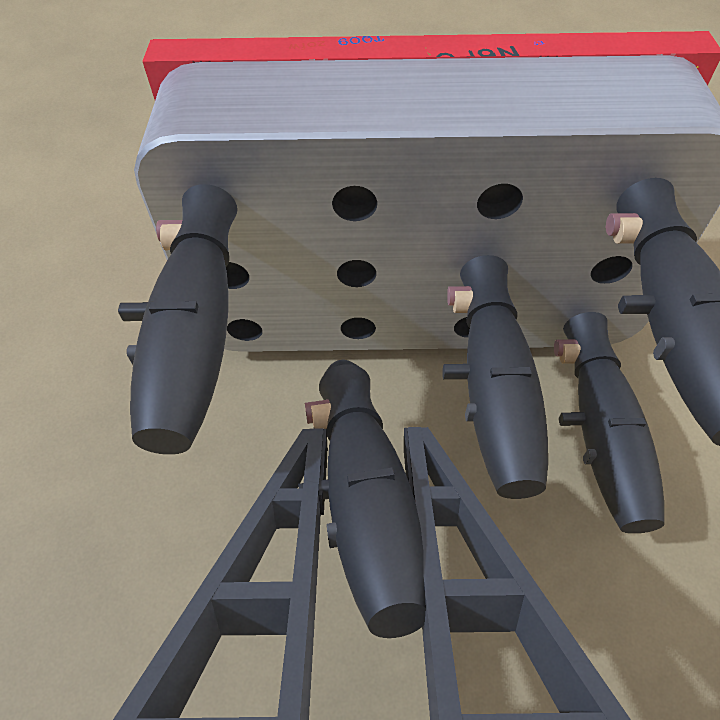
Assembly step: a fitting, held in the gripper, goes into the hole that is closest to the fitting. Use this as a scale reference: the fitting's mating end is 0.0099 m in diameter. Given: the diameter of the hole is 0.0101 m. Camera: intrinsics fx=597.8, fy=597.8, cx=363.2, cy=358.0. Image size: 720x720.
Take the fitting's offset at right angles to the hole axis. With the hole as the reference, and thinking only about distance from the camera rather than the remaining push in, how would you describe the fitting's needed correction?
Closer to the camera
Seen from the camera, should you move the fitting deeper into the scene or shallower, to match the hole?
Shallower
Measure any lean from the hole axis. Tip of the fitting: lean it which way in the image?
Right
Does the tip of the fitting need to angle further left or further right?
Further right
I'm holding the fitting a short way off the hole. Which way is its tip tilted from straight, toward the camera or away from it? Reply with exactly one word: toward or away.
away
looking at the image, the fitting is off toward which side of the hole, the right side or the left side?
the left side
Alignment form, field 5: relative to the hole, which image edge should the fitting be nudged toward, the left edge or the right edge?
Right edge
